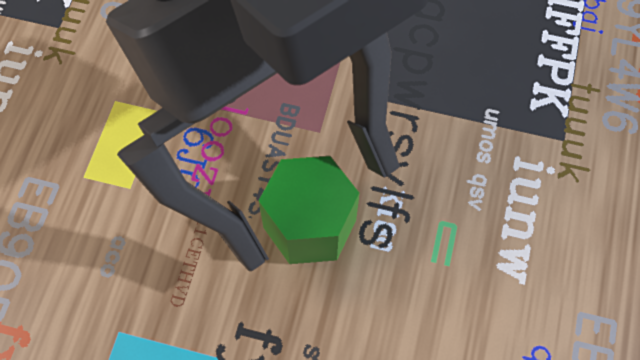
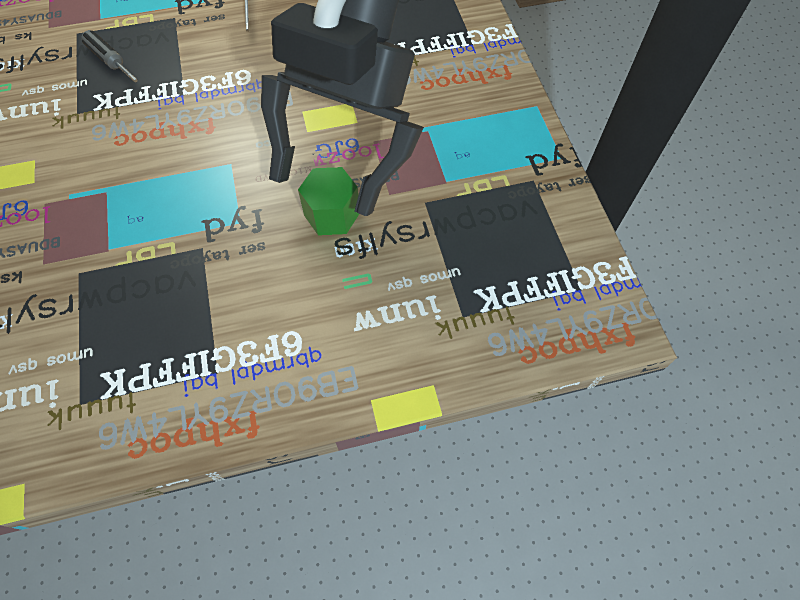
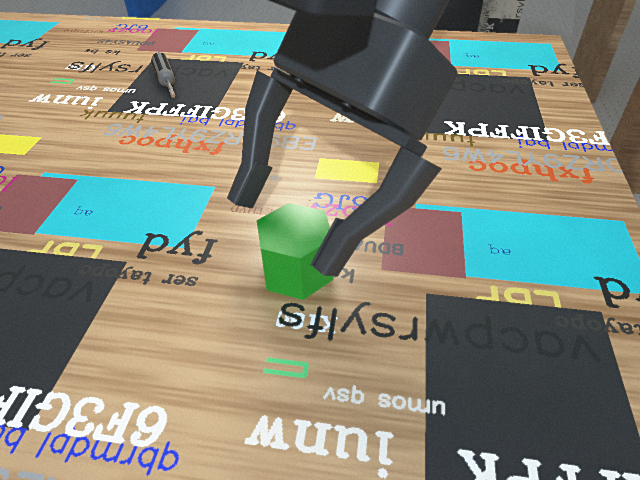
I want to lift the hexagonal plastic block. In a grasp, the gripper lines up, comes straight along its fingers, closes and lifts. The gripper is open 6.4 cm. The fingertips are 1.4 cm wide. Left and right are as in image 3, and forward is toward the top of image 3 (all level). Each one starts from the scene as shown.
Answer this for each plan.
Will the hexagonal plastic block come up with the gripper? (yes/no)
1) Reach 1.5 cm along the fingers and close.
yes
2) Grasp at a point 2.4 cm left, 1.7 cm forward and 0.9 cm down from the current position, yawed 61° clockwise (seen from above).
no
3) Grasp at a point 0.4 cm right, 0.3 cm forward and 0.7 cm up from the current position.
no
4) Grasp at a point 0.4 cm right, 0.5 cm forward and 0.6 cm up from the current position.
no
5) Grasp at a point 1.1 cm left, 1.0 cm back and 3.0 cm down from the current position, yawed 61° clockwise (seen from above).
no
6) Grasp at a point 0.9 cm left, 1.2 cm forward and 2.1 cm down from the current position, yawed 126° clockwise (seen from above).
no
